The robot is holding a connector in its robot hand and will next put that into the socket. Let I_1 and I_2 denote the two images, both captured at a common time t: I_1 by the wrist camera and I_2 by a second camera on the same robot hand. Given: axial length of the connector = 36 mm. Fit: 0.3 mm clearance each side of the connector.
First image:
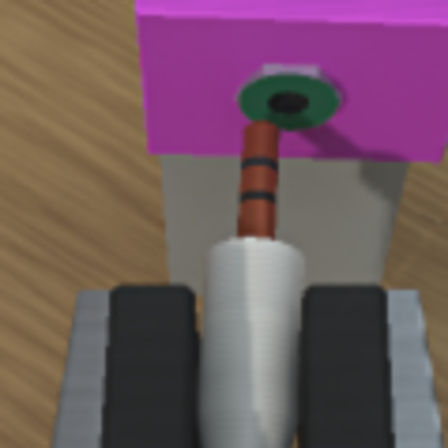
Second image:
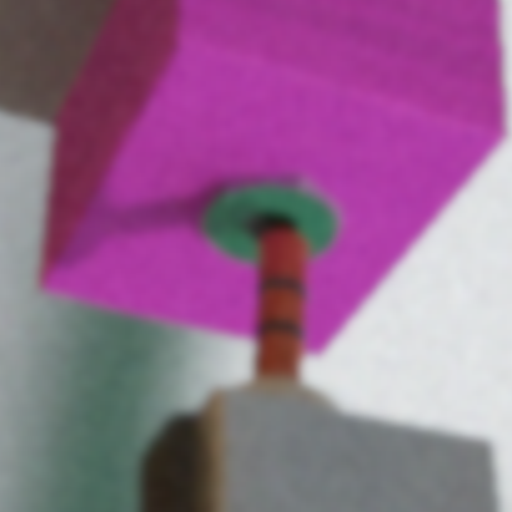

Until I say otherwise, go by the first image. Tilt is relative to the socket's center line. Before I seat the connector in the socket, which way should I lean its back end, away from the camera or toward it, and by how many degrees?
Toward the camera, by 2 degrees.
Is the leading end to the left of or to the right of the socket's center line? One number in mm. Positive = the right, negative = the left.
-2.5
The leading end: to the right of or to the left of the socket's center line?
Left
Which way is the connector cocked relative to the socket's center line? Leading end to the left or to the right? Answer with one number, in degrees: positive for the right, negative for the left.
1
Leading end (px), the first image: x=261, y=127
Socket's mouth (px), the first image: x=288, y=102
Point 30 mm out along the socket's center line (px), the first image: x=285, y=395
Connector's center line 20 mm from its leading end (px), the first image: x=252, y=321
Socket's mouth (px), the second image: x=271, y=227
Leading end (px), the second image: x=284, y=241
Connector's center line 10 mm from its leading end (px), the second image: x=278, y=363
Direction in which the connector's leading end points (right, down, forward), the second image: [0.03, -0.84, 0.54]
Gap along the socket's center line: 2.8 mm
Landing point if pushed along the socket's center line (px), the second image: x=284, y=207
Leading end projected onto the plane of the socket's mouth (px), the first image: x=262, y=102
